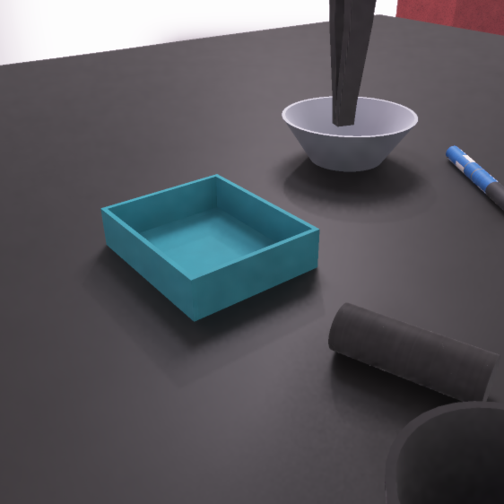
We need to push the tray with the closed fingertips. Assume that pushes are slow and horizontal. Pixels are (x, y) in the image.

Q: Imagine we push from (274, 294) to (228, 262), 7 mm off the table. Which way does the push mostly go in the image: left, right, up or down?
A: left

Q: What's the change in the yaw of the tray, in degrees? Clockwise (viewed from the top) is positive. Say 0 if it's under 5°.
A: 0
